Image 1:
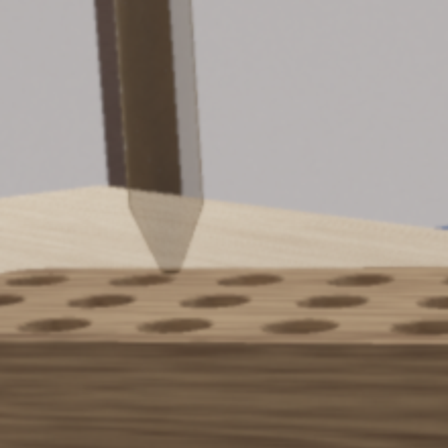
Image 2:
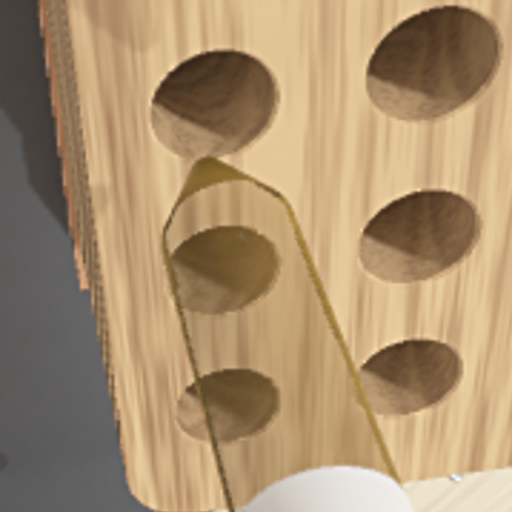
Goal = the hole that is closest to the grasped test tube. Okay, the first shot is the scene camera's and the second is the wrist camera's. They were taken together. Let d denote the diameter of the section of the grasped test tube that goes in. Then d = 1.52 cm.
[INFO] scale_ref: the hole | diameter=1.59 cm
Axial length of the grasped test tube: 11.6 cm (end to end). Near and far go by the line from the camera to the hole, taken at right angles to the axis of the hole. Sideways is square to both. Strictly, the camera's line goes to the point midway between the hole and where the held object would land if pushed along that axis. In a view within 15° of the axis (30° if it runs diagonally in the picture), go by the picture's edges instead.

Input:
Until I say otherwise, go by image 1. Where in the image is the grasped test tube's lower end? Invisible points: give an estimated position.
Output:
[170, 272]
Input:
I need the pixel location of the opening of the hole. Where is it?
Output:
[175, 325]
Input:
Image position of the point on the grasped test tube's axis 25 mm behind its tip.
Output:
[162, 149]
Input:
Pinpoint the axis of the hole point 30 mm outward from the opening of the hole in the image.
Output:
[165, 181]
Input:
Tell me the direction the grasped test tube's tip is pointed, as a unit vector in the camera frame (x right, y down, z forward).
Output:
[0.04, 0.96, 0.27]
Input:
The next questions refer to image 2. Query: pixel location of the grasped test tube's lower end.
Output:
[206, 169]
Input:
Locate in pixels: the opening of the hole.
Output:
[213, 108]
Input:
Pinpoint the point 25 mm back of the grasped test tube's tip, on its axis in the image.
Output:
[248, 298]
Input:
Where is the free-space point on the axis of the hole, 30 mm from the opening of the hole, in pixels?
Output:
[265, 248]
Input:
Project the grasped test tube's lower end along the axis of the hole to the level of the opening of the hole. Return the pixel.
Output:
[189, 119]
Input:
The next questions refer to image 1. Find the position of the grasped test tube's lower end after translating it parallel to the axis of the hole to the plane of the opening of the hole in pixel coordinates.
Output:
[174, 328]
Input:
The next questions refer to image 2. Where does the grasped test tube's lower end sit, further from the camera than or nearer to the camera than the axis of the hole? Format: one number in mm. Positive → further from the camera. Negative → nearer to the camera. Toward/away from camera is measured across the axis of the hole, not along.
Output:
0
